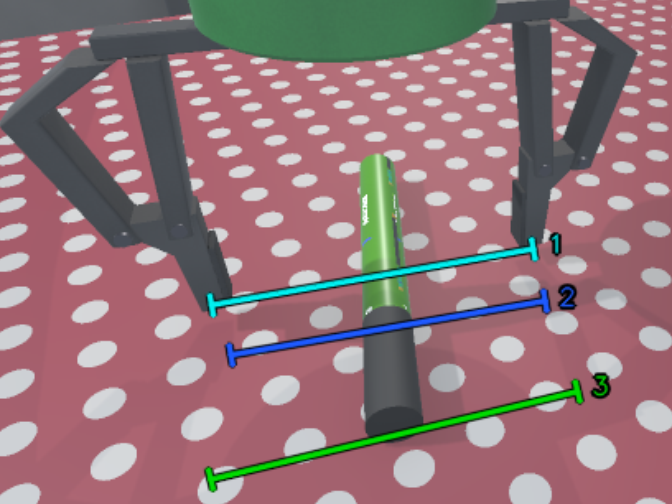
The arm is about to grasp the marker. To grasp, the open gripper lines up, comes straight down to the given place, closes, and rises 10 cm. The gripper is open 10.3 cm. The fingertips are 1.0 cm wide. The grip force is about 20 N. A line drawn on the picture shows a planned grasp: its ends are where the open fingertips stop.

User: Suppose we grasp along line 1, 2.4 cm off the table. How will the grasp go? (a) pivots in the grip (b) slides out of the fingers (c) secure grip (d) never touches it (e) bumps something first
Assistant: d
